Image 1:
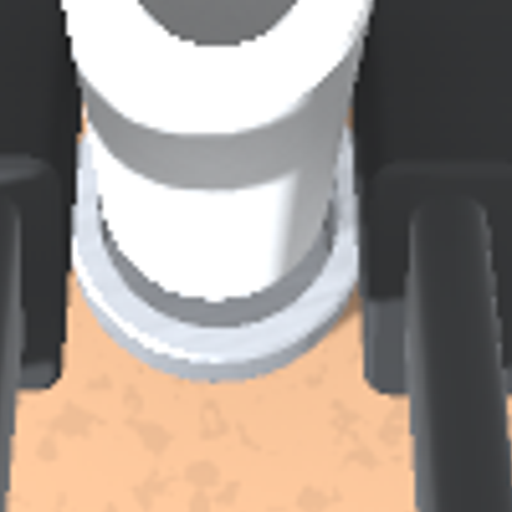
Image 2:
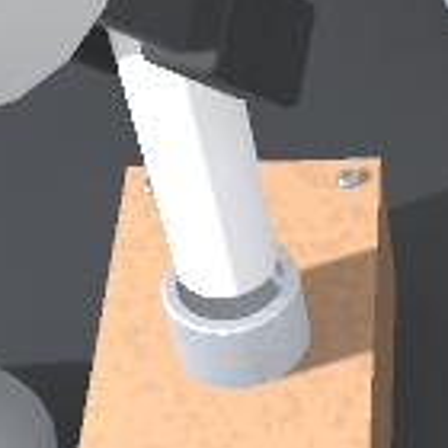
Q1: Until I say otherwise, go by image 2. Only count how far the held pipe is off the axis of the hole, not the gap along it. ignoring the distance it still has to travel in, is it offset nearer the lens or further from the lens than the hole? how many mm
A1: further from the lens, 1.0 mm
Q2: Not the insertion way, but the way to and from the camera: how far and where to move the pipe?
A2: 1.0 mm closer to the camera
